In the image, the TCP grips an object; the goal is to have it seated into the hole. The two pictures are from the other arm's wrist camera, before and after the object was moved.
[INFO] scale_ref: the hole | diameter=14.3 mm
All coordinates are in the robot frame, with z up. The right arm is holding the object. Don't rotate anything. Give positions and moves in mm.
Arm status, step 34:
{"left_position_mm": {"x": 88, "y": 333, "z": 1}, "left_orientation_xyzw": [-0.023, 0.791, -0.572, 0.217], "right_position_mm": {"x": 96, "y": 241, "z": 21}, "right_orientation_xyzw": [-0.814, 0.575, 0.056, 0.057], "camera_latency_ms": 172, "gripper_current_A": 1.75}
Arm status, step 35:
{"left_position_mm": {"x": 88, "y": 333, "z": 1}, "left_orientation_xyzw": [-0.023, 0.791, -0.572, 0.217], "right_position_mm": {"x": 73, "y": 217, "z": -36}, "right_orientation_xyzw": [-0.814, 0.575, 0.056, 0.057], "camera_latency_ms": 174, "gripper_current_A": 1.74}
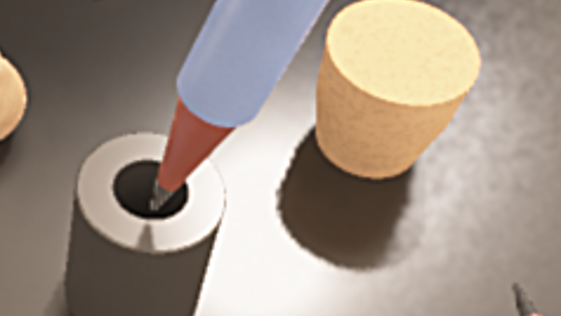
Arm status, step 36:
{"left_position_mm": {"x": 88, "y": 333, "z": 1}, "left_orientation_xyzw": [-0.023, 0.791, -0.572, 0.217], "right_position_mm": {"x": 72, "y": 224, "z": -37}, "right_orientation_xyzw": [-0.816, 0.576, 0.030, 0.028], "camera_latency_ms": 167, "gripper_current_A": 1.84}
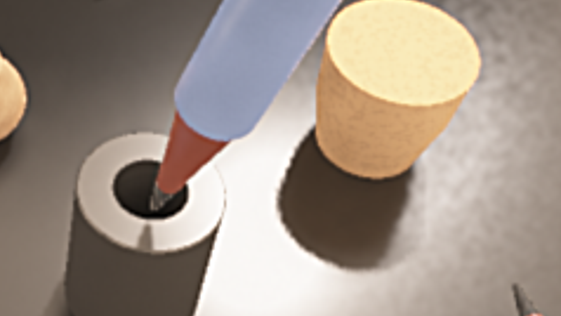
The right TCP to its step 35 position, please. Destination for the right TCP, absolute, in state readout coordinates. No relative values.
{"x": 73, "y": 217, "z": -36}
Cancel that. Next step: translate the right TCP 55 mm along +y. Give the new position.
{"x": 72, "y": 279, "z": -37}
